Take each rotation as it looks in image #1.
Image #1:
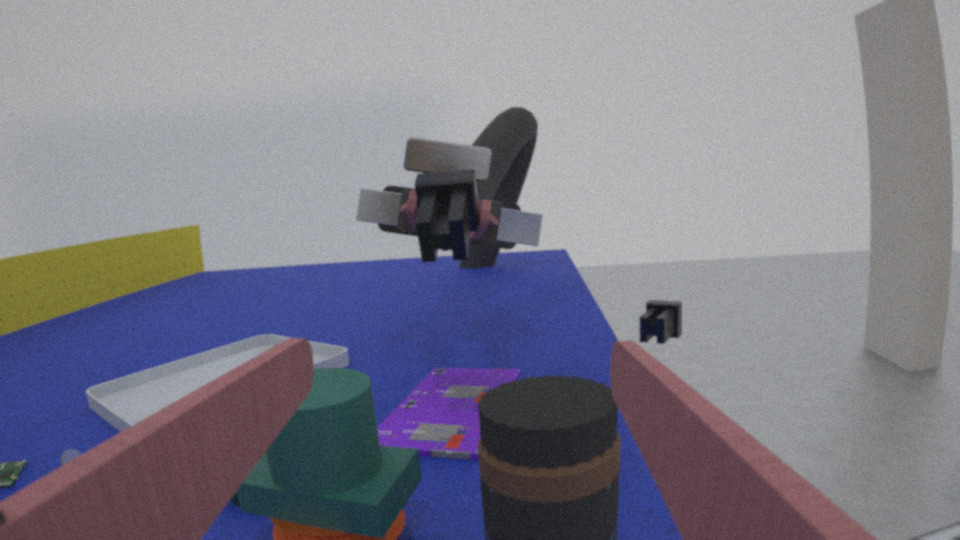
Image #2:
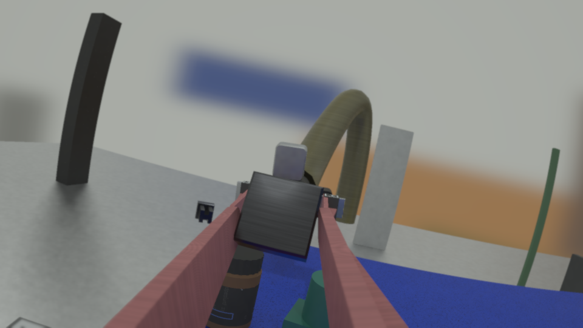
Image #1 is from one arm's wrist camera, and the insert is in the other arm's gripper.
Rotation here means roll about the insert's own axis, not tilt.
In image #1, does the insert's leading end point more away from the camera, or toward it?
Toward
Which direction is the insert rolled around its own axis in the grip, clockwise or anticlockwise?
Anticlockwise
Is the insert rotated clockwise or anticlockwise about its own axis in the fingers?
Anticlockwise
